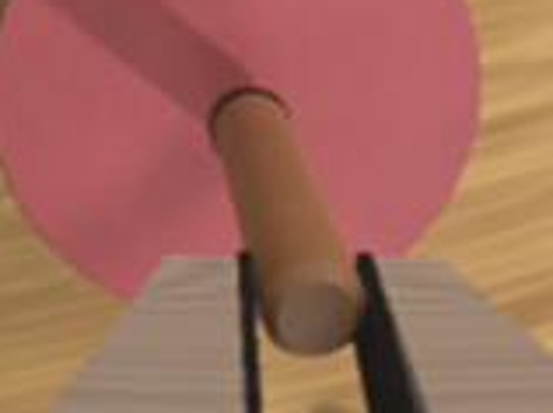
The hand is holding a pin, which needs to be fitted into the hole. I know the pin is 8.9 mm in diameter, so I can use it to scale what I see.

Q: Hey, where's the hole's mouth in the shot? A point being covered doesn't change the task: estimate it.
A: (248, 127)
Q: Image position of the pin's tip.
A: (251, 127)
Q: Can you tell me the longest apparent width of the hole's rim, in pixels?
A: 86
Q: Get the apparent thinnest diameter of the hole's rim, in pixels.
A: 81
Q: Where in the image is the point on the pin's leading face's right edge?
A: (278, 121)
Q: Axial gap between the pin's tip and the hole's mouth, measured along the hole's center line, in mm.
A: 4.8 mm
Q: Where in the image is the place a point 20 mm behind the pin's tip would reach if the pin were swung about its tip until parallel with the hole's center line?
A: (263, 188)
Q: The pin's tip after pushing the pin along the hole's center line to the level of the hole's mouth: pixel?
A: (249, 114)
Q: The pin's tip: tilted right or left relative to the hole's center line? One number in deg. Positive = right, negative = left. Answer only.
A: -2
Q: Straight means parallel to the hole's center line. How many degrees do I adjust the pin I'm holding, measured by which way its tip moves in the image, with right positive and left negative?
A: 2°
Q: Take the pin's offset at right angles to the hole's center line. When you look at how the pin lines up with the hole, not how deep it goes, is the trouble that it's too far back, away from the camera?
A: No
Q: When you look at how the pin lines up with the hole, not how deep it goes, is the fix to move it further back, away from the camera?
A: Yes
